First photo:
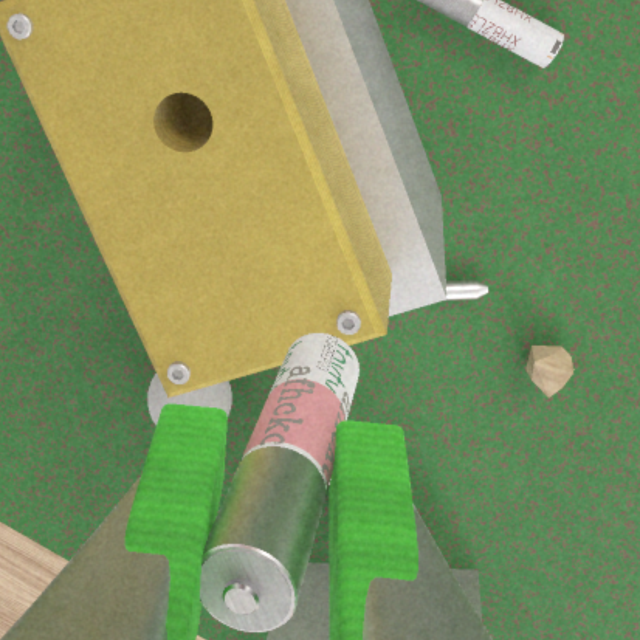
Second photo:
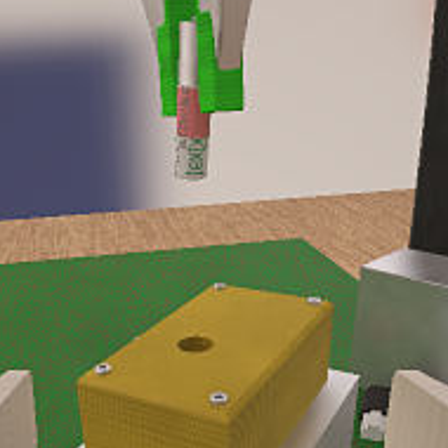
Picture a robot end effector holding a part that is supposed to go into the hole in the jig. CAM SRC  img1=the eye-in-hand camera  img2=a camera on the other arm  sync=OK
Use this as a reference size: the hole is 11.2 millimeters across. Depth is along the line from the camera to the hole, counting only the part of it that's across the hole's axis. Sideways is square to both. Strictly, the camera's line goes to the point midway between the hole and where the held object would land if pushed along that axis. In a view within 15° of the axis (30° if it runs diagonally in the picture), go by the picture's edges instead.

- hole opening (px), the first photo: (183, 122)
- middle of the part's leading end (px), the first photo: (322, 365)
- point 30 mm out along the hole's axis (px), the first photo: (133, 167)
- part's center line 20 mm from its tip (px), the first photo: (293, 447)
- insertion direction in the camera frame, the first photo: [0.17, -0.29, 0.94]
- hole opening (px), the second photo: (195, 344)
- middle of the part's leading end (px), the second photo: (191, 176)
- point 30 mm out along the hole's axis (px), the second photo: (193, 247)
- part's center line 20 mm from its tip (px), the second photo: (193, 110)
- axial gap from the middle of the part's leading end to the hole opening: 42.0 mm
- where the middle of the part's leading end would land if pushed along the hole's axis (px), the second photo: (193, 297)
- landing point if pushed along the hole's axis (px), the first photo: (346, 257)
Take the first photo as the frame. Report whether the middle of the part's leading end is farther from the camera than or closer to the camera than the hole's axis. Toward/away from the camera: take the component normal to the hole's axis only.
farther
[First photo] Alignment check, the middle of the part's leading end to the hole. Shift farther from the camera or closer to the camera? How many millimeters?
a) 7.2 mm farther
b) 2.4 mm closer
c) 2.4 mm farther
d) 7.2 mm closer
d
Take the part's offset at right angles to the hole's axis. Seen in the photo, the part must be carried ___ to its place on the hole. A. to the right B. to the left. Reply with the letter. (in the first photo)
B
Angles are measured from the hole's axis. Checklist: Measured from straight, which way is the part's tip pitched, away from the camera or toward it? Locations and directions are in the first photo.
The tip is pitched 3.6° toward the camera.
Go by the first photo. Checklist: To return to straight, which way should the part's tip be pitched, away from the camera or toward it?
The tip should be pitched 3.6° away from the camera.
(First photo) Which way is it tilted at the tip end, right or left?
right
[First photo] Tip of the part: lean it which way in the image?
Left
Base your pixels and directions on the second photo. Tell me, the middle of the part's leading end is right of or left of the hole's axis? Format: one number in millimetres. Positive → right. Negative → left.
-0.2
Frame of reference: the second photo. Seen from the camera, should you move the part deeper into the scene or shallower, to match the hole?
Shallower
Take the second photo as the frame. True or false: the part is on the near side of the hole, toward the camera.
False
